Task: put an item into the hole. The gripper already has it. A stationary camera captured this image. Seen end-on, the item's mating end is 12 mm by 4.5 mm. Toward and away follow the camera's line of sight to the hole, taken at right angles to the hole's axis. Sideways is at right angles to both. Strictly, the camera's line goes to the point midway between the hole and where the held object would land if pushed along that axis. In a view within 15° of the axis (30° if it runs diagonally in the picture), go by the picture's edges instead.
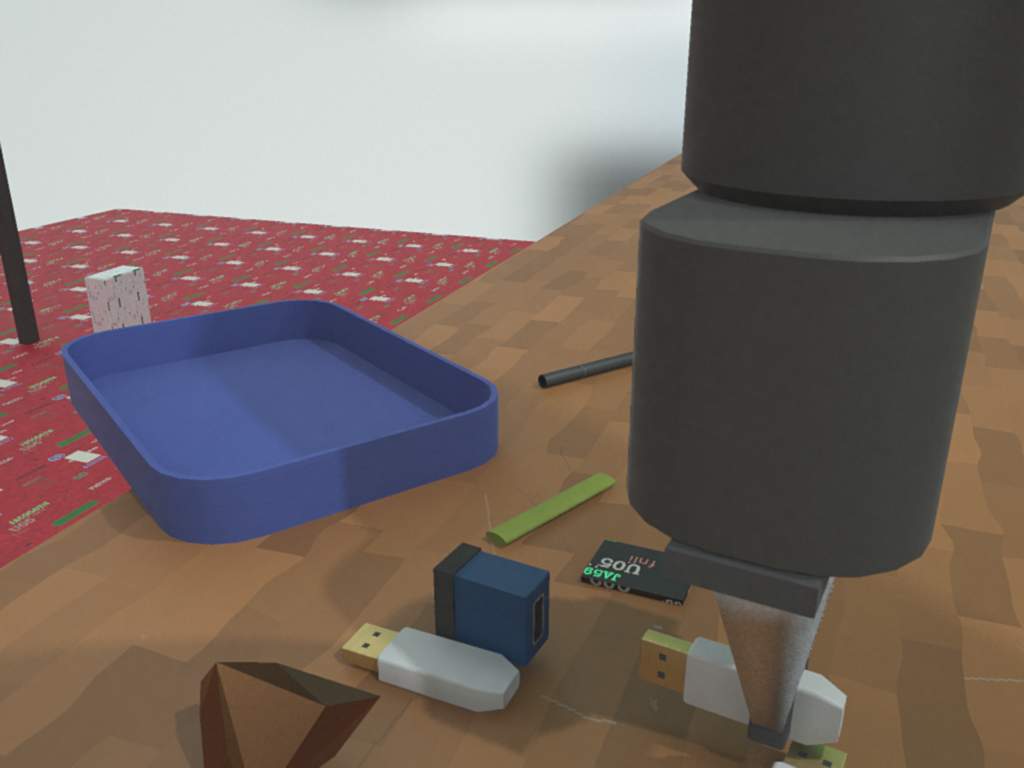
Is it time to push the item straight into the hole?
Yes. It's lined up and straight, so push it straight in.
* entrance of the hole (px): x=538, y=619
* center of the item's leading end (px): x=642, y=653
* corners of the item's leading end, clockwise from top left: x=647, y=628, x=644, y=668, x=638, y=678, x=641, y=638
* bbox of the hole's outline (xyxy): [533, 594, 542, 643]
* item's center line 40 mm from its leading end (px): x=809, y=708
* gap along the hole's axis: 29 mm
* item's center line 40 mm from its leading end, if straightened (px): x=810, y=707
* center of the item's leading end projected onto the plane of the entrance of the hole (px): x=538, y=619
